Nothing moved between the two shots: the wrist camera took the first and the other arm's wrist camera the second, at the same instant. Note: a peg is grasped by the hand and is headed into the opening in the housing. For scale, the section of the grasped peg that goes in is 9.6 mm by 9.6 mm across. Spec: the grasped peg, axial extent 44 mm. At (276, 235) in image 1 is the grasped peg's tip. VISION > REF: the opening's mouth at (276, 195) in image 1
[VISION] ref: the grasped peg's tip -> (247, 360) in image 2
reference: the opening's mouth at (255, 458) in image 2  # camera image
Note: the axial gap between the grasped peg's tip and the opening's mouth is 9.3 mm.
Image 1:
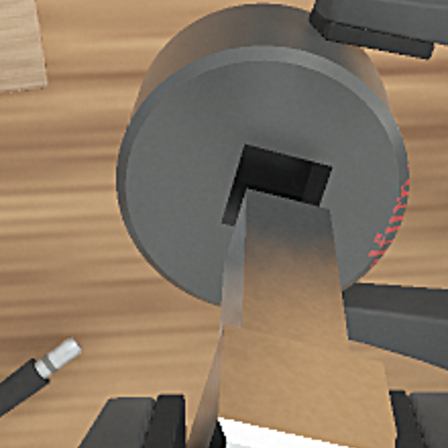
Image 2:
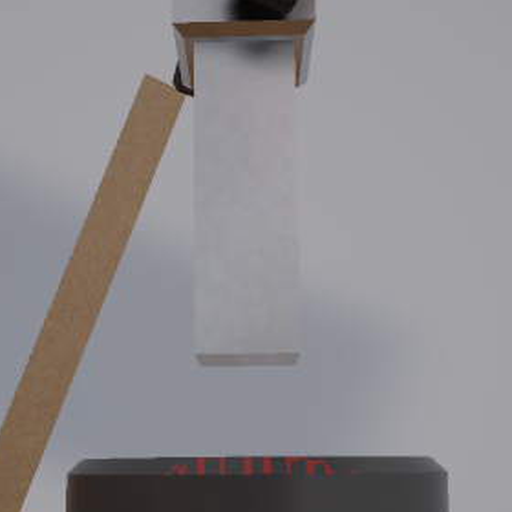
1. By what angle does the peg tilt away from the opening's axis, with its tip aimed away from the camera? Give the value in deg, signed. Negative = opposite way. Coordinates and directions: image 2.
-0.1

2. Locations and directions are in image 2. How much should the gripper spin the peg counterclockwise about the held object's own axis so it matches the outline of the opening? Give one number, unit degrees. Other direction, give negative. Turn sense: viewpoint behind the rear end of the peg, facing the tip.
0.0

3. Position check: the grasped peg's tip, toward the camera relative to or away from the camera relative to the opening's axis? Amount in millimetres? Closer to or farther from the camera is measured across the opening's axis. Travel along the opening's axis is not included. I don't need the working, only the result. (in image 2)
Toward, 0.1 mm
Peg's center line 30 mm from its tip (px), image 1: (280, 400)
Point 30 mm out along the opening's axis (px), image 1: (280, 333)
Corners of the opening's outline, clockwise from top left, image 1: (244, 143), (332, 166), (306, 244), (221, 223)
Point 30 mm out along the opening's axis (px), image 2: (251, 153)
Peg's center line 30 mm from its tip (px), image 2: (244, 64)
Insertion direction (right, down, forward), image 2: [0.01, 0.99, -0.14]
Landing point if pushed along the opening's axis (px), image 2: (249, 458)
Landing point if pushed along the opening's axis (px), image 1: (275, 200)
